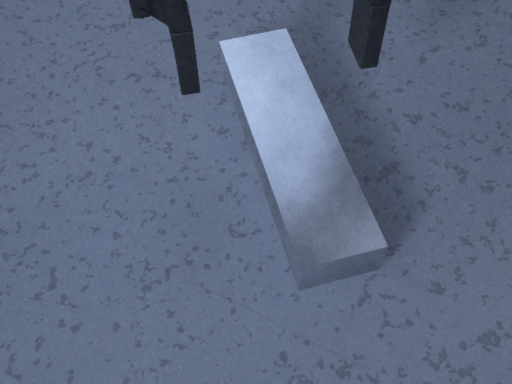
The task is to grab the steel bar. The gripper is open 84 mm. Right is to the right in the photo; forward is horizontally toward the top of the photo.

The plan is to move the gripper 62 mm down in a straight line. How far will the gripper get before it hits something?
About 50 mm
